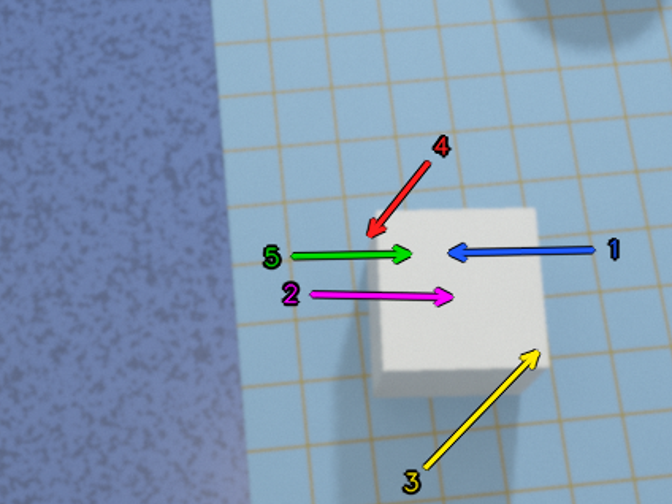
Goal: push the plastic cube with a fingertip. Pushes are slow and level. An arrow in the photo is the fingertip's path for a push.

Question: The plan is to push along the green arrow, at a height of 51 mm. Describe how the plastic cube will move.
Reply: It slides, and turns clockwise by about 10° (seen from above).

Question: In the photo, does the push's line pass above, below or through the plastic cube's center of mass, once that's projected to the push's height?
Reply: Above it

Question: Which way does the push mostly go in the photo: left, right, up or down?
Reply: right

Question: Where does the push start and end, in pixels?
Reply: From [293, 256] to [408, 254]
